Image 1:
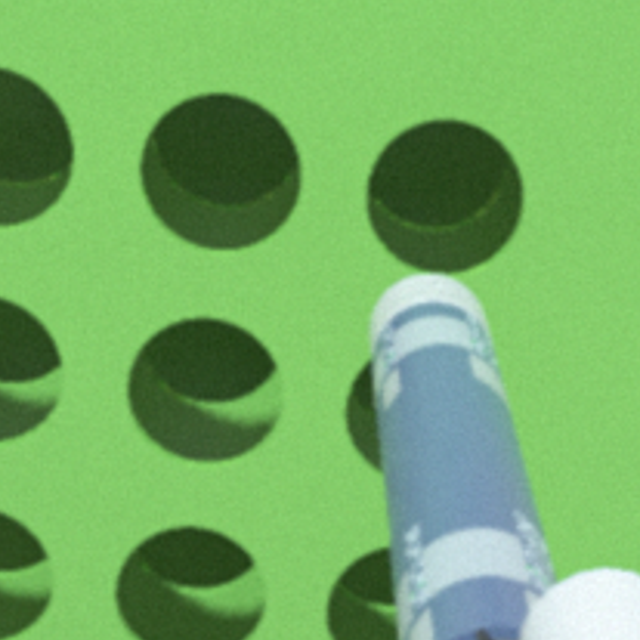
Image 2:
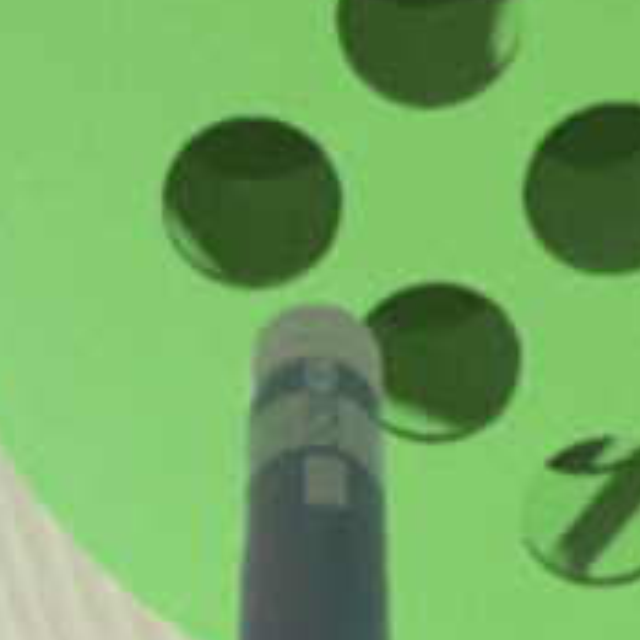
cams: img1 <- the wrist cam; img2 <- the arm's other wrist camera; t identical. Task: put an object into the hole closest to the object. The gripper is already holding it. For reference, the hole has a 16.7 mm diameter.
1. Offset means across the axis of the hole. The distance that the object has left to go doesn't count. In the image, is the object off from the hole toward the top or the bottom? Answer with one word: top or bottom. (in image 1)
bottom
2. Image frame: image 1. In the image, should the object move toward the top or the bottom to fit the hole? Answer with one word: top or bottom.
top
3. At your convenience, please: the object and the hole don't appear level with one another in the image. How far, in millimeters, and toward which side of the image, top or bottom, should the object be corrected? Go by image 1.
Toward the top, 4.7 mm
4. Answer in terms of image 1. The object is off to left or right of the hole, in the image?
Left
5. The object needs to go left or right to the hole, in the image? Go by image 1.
Right
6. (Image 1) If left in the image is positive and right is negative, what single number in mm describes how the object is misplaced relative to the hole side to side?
+3.6 mm
